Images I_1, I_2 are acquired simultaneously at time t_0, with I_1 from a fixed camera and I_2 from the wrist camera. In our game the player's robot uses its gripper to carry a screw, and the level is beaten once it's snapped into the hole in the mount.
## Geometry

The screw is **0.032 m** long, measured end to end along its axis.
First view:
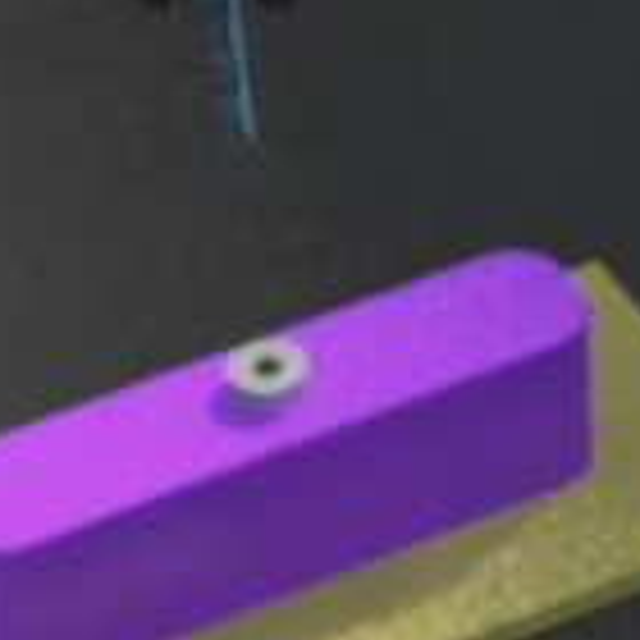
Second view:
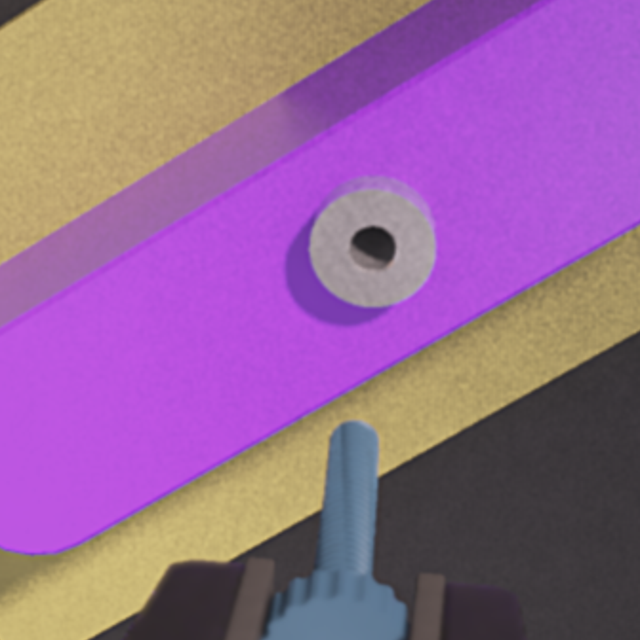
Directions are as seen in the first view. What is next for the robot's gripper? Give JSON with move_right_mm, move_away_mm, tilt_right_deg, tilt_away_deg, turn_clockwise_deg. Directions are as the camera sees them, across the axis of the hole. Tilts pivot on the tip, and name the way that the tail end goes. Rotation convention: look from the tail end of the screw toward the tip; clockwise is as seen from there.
{"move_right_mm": 0.0, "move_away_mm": -0.1, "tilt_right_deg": 0, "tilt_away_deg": 0, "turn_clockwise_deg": 0}
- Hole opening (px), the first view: [267, 366]
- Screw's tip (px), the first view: [238, 136]
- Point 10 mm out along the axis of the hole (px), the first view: [261, 316]
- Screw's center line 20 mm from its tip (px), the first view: [224, 24]
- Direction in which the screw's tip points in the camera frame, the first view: [0.09, 0.72, 0.69]
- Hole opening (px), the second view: [372, 248]
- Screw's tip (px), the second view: [354, 441]
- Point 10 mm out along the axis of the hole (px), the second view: [369, 284]
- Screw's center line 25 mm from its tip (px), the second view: [339, 606]
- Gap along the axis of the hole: 44.4 mm
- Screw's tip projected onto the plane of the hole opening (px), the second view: [372, 247]
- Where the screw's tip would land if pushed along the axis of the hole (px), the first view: [266, 365]
